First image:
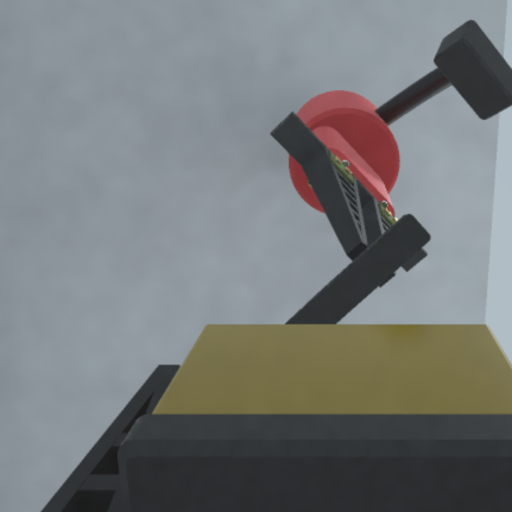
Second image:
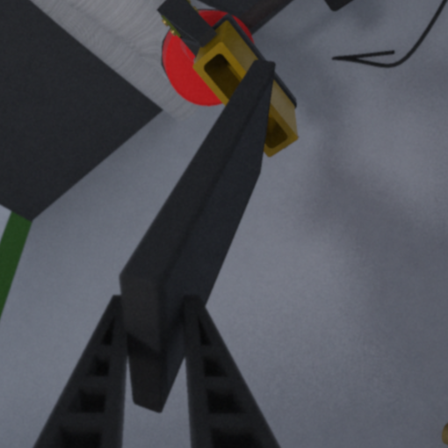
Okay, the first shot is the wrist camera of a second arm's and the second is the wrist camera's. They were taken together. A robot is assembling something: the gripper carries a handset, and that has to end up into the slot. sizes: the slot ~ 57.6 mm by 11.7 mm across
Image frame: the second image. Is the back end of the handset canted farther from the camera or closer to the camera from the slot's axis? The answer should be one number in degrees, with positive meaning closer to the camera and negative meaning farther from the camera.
-3
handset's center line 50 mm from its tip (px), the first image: (357, 276)
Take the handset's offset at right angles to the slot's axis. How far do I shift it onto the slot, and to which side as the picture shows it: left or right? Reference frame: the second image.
5.5 mm to the left
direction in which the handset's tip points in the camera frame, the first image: [-0.08, 0.11, -0.99]
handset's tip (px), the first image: (344, 293)
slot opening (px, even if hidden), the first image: (346, 362)
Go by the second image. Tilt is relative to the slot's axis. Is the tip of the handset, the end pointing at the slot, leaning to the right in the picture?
Yes
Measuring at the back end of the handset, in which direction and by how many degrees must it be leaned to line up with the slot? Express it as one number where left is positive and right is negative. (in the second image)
-11°
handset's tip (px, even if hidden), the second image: (257, 121)
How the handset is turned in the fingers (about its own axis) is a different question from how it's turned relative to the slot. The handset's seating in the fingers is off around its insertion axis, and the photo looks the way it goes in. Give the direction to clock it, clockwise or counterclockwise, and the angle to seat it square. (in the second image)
clockwise, 2°
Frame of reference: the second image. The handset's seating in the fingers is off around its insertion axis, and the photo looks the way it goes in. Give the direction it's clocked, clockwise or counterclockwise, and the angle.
counterclockwise, 2°
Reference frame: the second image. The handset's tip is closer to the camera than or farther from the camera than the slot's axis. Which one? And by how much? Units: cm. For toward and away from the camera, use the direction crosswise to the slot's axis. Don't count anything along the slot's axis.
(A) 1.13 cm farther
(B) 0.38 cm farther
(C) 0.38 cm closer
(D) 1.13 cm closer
C
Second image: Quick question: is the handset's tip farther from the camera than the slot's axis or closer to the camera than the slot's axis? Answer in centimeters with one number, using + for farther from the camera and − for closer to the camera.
-0.38
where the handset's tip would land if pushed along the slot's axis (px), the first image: (344, 335)
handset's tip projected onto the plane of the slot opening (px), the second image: (258, 96)
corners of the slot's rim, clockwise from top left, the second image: (201, 67), (220, 51), (289, 137), (270, 150)
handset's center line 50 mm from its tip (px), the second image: (227, 180)
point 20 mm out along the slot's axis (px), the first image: (346, 330)
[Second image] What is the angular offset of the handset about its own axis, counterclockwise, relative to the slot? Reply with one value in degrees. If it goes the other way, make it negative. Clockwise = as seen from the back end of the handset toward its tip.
-43
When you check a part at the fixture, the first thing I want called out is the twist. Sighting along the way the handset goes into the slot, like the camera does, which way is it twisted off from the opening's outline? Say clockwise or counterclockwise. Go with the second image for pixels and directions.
clockwise
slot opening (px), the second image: (246, 103)
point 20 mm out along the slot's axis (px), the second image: (245, 119)
